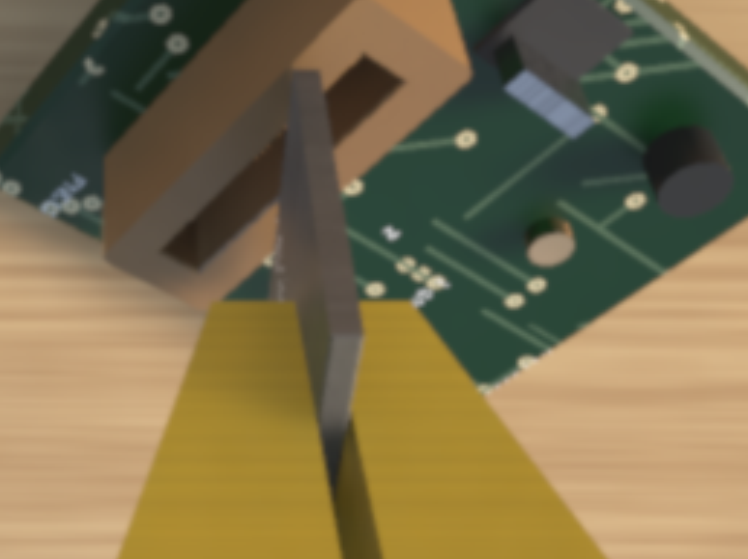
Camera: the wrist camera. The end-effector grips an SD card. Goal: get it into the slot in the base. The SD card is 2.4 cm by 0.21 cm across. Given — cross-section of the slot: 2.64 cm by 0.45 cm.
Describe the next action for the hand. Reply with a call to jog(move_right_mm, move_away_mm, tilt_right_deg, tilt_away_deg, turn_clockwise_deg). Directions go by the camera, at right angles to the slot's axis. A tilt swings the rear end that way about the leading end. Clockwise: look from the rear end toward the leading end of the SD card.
jog(-1.3, -1.2, 1, 6, 36)

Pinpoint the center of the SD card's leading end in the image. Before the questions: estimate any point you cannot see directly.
[291, 192]

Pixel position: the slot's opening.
[273, 172]

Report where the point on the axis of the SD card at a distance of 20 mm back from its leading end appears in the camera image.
[310, 348]

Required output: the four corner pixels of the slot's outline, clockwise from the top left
[160, 251], [363, 55], [403, 82], [198, 271]

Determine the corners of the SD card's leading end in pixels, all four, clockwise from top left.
[293, 67], [319, 67], [290, 299], [268, 298]

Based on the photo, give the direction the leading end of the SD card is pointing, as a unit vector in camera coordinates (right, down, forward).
[0.03, -0.70, 0.71]

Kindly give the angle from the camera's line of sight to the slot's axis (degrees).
41.1

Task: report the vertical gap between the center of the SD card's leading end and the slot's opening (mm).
1

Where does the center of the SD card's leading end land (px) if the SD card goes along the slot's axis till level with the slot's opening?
[290, 181]
